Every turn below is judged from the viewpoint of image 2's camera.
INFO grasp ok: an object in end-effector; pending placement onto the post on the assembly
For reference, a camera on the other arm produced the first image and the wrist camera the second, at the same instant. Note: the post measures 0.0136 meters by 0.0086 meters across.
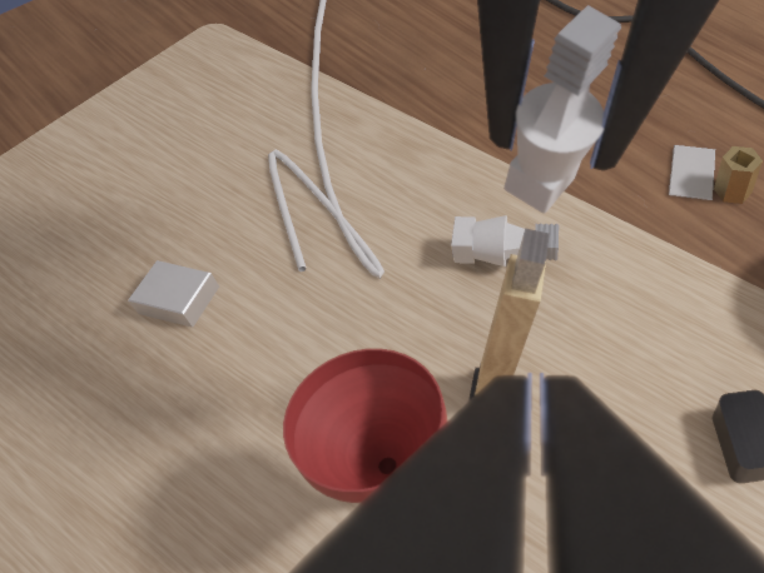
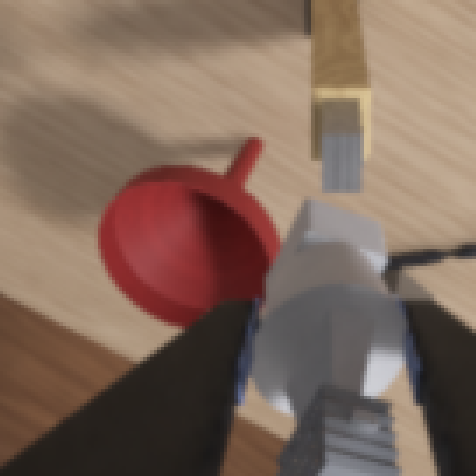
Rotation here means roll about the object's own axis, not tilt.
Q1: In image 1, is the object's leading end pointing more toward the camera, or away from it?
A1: away
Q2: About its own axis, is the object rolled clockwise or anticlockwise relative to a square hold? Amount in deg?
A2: clockwise, 23.5°
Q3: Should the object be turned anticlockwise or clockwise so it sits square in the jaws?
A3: anticlockwise
